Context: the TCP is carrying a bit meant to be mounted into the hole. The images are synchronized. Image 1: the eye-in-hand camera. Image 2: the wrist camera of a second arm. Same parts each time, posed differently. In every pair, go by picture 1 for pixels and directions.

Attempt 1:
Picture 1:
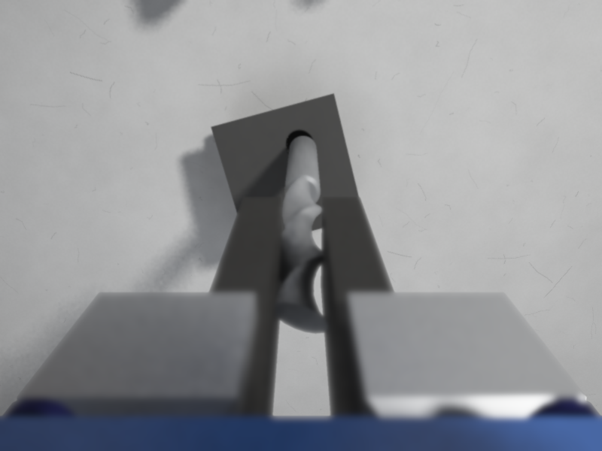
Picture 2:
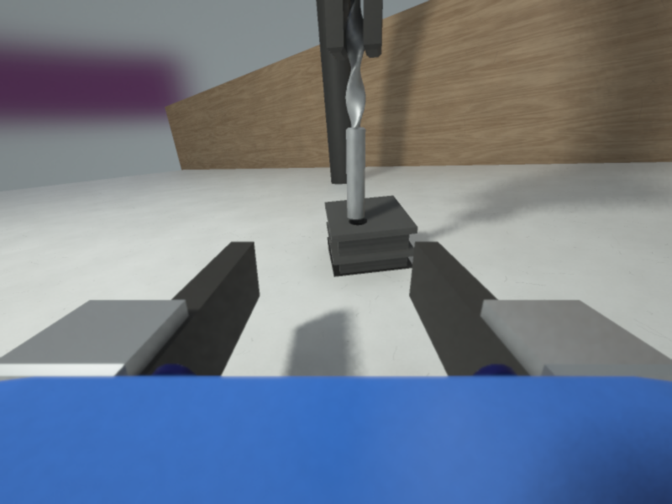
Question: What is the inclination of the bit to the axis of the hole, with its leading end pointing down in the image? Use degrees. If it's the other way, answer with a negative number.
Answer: -10
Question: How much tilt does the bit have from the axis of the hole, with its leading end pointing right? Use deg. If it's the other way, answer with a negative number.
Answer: 0
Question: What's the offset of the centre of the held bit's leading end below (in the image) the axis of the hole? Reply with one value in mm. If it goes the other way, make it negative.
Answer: 1.5
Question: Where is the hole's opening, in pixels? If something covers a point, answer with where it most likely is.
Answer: (299, 144)
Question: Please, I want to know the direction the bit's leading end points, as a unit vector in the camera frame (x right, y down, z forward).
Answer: [0.01, -0.40, 0.92]

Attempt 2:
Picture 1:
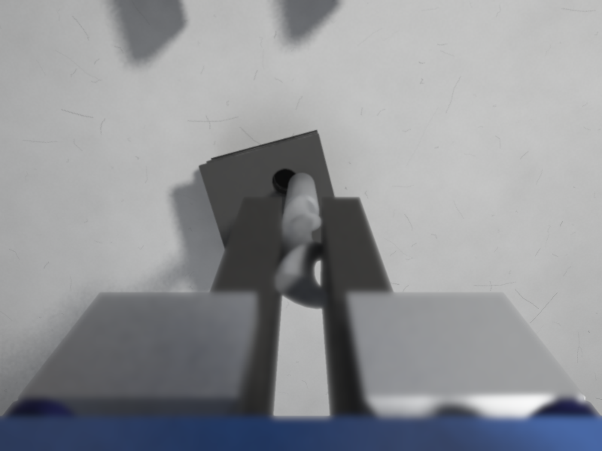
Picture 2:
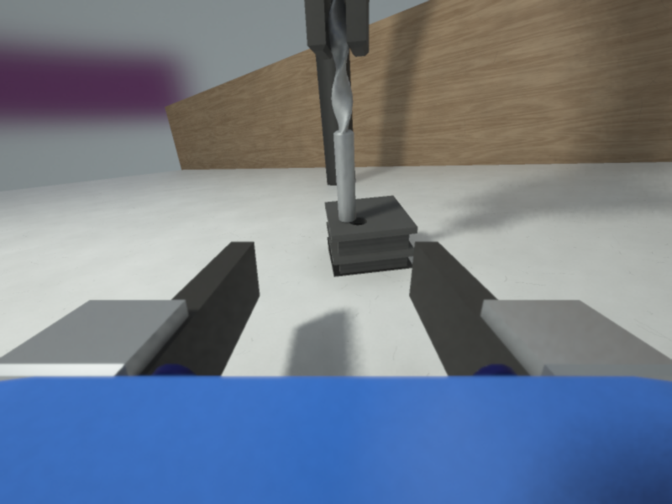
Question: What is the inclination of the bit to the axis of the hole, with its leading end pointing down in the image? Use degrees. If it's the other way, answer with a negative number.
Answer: 0
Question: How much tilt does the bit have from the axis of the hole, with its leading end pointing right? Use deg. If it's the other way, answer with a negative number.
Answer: 0
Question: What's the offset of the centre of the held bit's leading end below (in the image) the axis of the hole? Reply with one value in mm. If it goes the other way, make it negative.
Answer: 1.0
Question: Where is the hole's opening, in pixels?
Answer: (285, 182)
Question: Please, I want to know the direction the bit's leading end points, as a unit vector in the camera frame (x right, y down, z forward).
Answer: [0.00, -0.23, 0.97]
